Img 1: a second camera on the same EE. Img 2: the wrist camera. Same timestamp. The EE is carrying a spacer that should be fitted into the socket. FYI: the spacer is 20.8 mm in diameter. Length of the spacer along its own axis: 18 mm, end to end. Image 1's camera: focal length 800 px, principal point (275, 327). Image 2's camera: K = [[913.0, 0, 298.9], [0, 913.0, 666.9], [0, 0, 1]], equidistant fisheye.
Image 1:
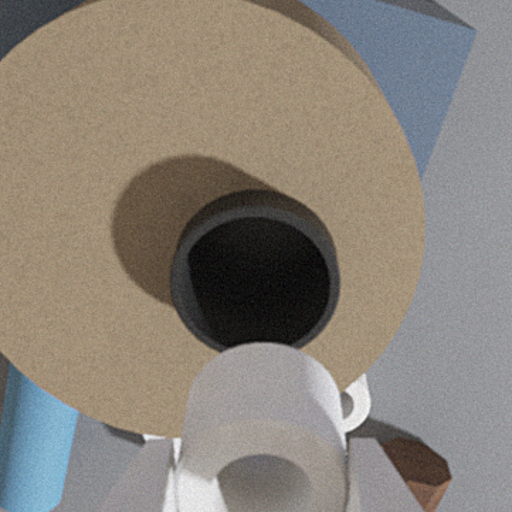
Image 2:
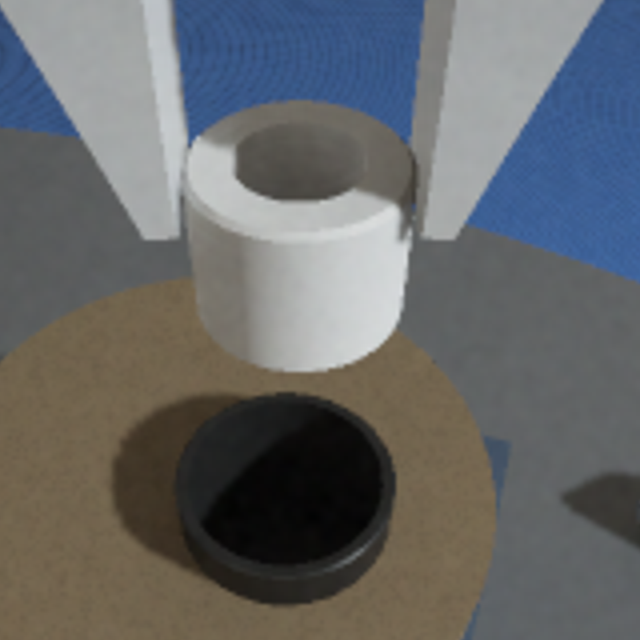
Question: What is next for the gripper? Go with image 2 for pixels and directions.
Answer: It's lined up and straight, so guide it straight in.
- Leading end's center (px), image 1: (263, 409)
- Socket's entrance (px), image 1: (255, 287)
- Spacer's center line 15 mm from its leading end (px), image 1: (262, 480)
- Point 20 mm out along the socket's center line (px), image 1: (252, 344)
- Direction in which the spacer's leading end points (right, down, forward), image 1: [0.00, -0.48, 0.88]
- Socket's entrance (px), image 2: (285, 478)
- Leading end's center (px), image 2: (299, 294)
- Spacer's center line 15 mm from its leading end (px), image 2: (299, 182)
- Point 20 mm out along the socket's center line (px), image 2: (283, 387)
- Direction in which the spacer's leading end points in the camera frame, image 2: [0.00, 0.35, 0.94]
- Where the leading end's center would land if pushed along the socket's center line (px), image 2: (298, 482)
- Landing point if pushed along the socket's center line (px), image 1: (265, 291)

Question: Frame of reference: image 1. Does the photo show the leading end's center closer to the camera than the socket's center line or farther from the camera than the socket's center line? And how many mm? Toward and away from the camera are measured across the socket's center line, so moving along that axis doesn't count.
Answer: Farther, 1 mm
